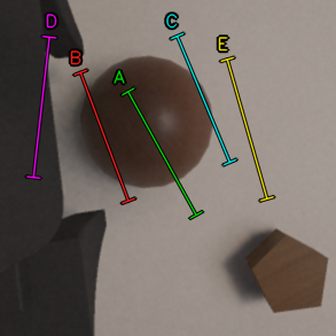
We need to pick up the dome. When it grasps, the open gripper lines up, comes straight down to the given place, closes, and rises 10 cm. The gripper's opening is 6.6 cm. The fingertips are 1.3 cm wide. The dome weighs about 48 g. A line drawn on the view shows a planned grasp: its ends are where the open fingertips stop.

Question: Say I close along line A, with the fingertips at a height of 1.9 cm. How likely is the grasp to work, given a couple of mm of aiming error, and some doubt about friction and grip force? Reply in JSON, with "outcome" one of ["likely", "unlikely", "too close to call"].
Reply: {"outcome": "unlikely"}
